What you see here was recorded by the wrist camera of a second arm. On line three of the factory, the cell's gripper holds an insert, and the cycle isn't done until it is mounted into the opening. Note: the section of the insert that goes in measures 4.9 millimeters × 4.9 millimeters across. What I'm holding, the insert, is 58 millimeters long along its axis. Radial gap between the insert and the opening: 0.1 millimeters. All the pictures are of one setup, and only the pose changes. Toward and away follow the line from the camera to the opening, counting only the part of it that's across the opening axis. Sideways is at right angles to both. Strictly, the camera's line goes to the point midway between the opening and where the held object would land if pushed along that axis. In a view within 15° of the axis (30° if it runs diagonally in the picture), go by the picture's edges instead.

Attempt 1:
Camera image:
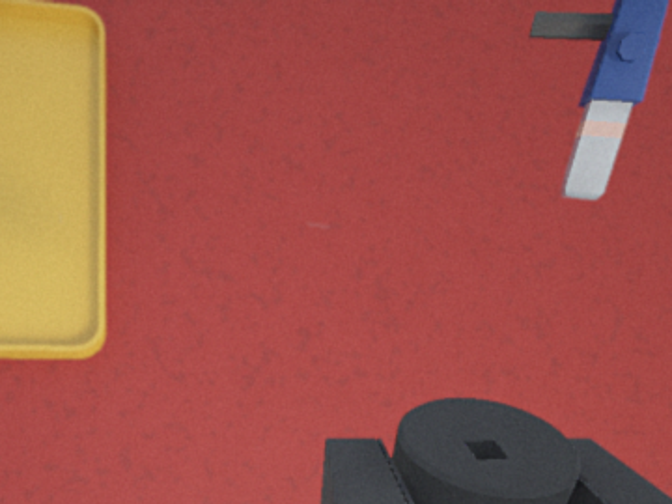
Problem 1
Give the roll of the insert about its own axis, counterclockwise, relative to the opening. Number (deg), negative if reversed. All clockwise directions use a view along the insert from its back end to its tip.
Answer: -26

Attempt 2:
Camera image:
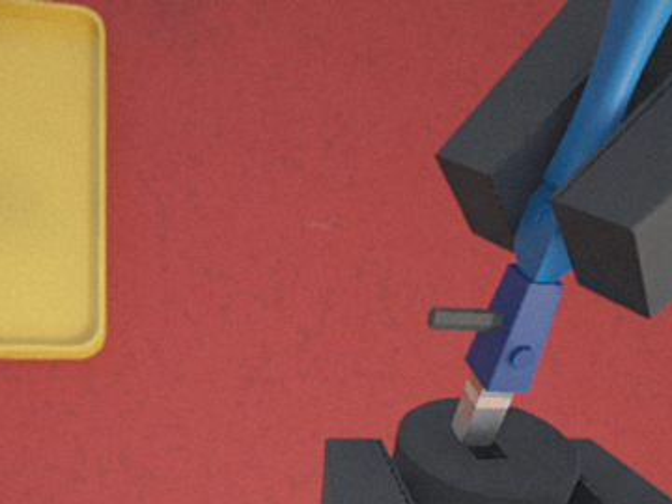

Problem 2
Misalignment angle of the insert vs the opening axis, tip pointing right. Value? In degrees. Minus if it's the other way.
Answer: -4

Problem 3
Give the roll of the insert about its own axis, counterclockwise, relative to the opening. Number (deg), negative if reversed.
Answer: -2

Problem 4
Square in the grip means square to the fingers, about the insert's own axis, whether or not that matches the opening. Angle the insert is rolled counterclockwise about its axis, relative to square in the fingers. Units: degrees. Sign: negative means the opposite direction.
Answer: -22

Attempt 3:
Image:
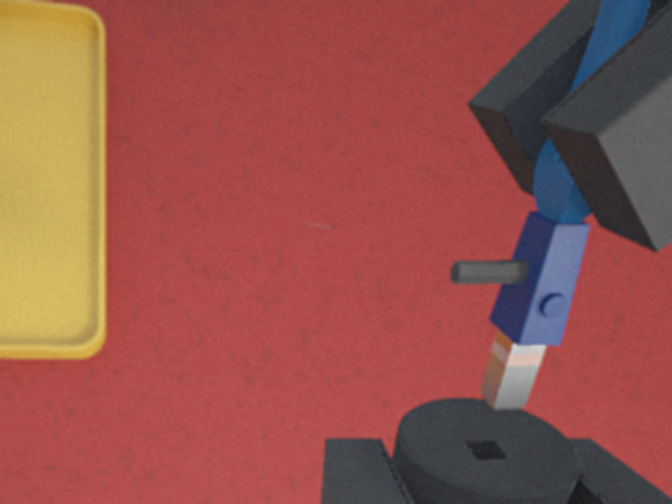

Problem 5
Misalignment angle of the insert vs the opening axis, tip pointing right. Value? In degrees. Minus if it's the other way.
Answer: 0

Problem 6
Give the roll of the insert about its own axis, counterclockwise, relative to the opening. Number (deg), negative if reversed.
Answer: 0

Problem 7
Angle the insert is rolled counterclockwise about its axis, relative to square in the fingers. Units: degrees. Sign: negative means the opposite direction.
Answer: 0

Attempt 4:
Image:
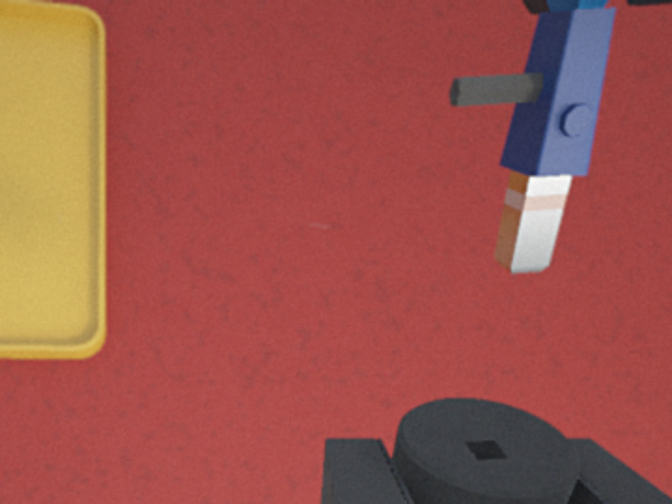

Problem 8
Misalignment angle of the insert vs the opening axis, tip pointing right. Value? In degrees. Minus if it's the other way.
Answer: 3

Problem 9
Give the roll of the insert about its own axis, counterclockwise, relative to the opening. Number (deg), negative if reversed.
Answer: 0

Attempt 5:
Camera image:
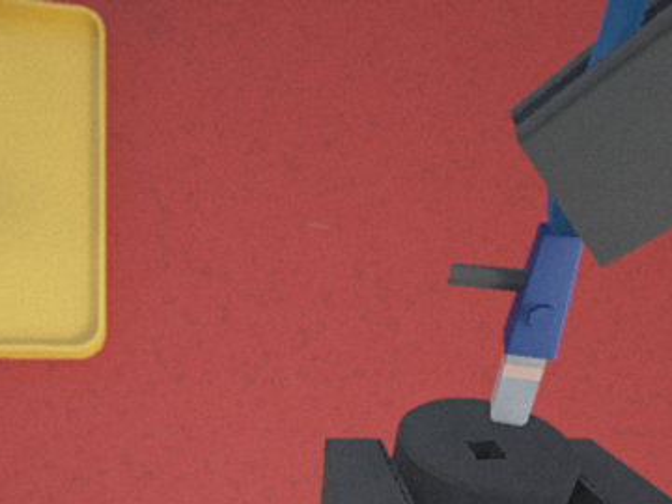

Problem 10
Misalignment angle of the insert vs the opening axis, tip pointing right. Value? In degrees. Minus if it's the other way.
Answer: 1

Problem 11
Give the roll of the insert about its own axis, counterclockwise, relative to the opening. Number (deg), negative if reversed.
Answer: -25

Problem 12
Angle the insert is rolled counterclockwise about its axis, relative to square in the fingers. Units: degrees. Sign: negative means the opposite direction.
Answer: 0

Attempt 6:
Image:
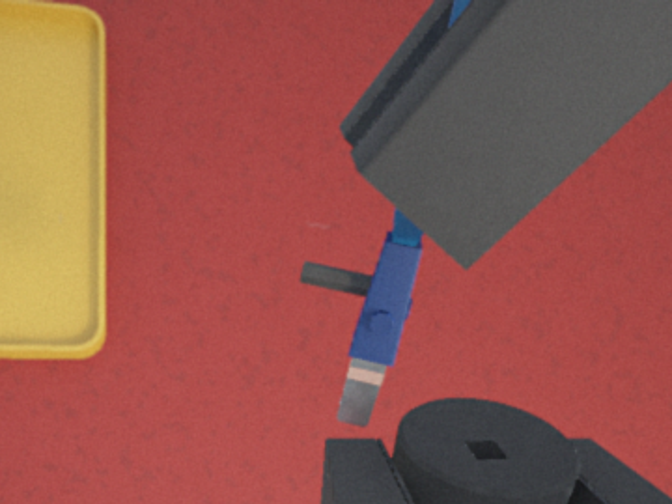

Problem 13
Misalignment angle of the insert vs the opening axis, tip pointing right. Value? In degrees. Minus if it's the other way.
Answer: -6

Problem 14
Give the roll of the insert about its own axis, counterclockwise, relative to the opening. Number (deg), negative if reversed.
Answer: -20

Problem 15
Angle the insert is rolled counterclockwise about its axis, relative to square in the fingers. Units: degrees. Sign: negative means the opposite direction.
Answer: -11

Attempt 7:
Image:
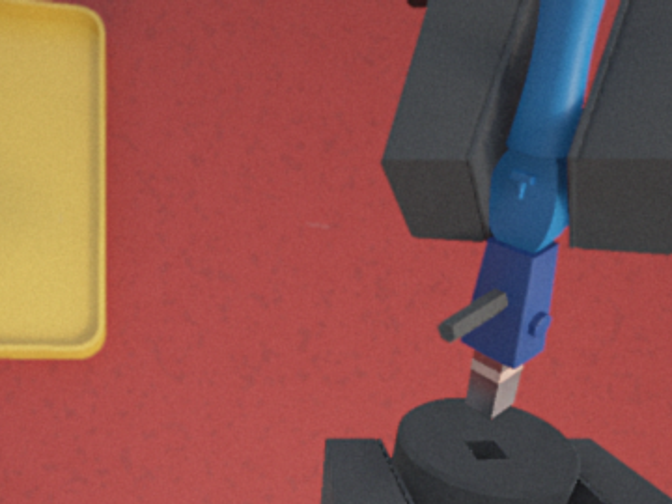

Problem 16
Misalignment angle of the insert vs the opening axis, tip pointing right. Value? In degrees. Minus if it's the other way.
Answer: 3

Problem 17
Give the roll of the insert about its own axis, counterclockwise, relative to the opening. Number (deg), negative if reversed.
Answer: 28

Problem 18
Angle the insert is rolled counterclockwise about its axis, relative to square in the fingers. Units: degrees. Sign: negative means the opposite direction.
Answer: -21

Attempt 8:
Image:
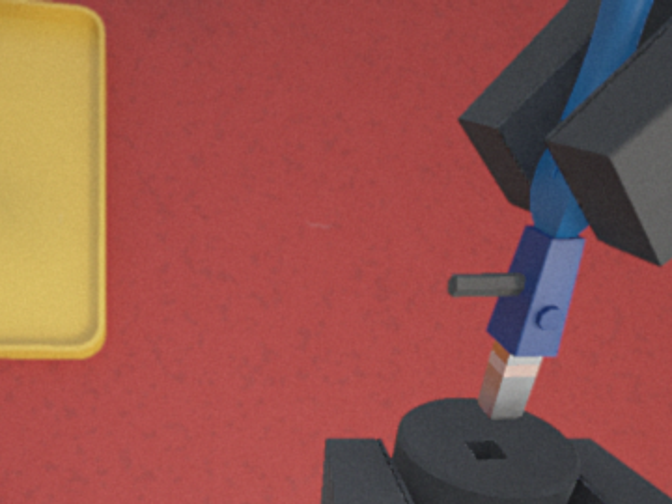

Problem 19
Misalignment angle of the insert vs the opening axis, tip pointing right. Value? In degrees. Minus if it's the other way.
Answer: 0

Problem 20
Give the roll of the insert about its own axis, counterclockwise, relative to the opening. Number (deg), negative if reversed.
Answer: 0

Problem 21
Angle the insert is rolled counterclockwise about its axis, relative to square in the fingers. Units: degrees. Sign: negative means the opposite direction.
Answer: -6
